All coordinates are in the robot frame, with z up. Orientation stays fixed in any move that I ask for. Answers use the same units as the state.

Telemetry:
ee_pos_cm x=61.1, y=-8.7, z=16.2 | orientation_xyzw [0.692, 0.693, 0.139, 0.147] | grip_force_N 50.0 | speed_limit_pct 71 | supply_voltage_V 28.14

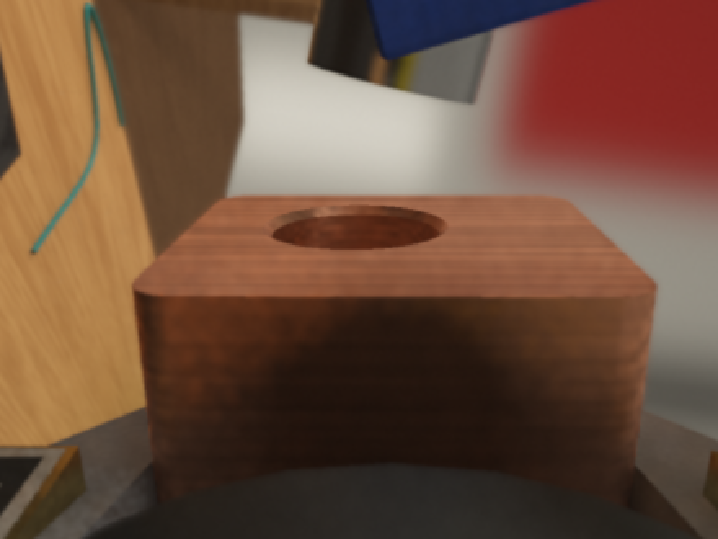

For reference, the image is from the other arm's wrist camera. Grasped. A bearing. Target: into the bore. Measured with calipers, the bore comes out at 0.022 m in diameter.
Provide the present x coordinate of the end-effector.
61.1
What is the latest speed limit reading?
71%
